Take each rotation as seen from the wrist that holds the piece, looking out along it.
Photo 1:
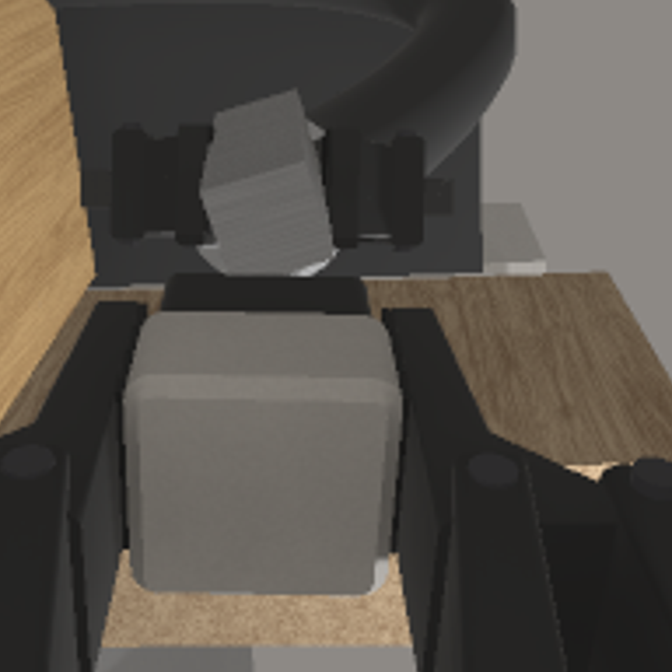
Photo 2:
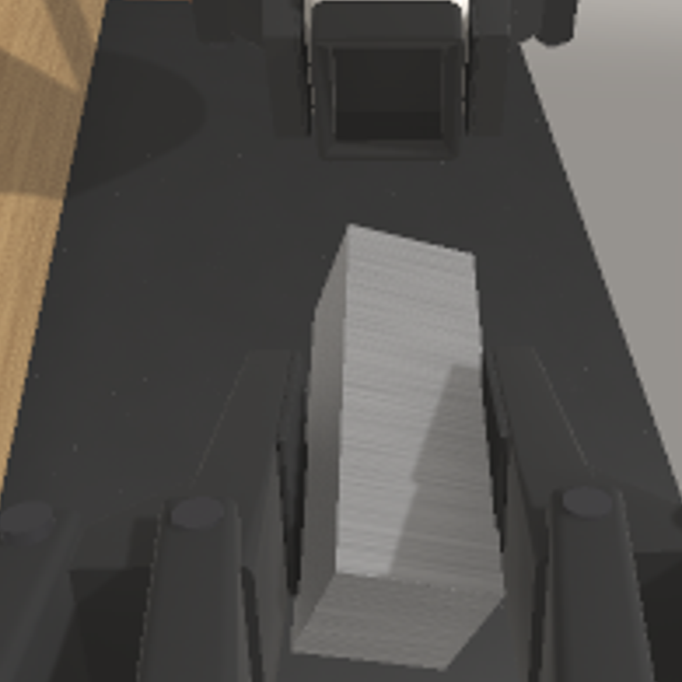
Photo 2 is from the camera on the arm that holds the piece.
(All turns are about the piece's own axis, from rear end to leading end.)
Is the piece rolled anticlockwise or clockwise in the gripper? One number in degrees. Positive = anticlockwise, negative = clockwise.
-18.7
